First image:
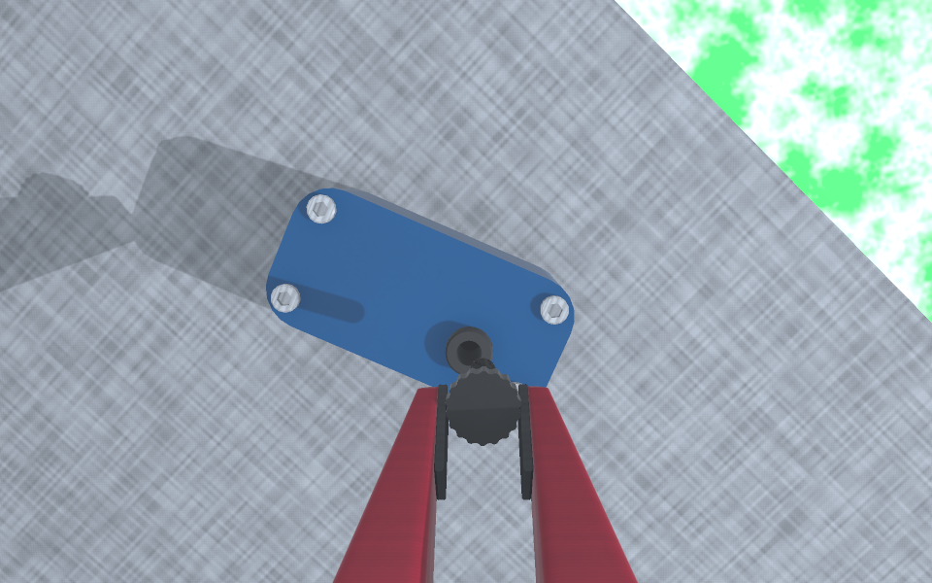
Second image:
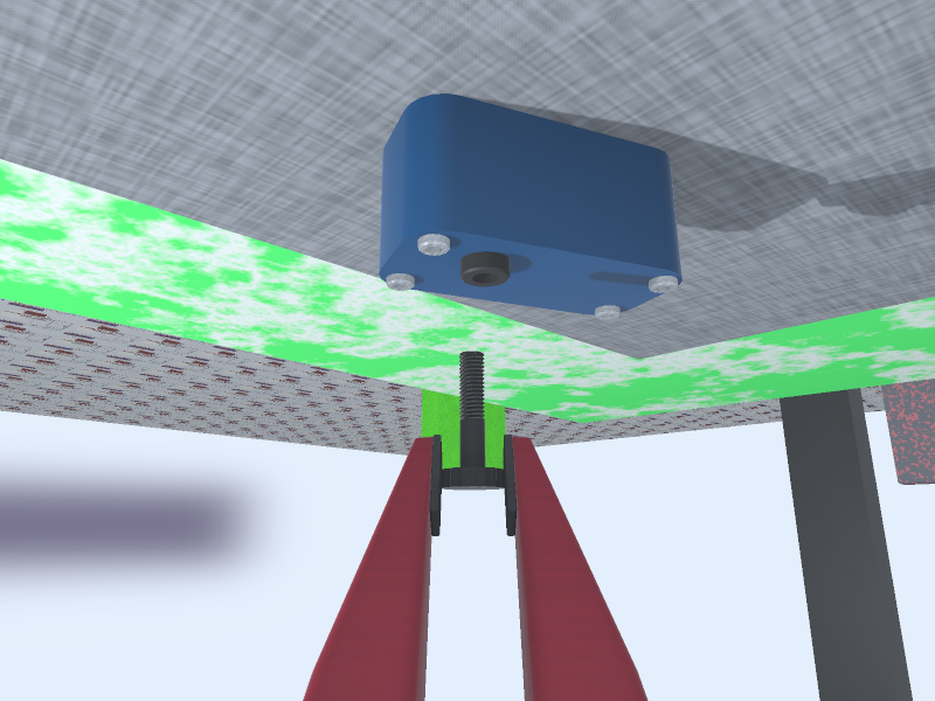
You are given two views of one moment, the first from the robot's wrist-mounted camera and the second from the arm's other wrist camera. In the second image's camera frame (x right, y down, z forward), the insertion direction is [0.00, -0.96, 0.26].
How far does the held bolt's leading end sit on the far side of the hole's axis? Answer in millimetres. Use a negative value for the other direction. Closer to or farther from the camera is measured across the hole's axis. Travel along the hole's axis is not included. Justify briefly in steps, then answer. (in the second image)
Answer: The second image: leading end at [471, 353], hole at [485, 278]
The first image: leading end at [482, 370], hole at [469, 353]
Let g be the gap along the axis, d the offset away from the second image's camera, and s the offset to the right in the second image
s ≈ -2.9 mm
In the second image it looks 14.7 mm out along the axis: 0.93 g + 0.37 d = 14.7
In the first image it looks 3.0 mm out along the axis: 0.21 g - 0.97 d + 0.1 s = 3.0
Solving: g = 15.8 mm, d = 0.0 mm
Answer: 0.0

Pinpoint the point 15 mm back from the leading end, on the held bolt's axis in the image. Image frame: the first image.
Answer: [483, 390]

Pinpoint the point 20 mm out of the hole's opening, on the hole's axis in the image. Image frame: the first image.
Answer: [467, 375]

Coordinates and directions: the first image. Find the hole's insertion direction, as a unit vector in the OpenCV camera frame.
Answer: [0.02, -0.13, 0.99]

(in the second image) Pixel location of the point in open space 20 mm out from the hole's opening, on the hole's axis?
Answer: [486, 374]

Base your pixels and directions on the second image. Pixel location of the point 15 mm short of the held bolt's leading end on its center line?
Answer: [472, 429]

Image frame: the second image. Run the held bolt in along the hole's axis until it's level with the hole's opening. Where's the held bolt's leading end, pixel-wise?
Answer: [471, 278]

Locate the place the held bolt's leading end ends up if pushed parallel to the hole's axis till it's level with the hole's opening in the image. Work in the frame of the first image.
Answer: [482, 352]
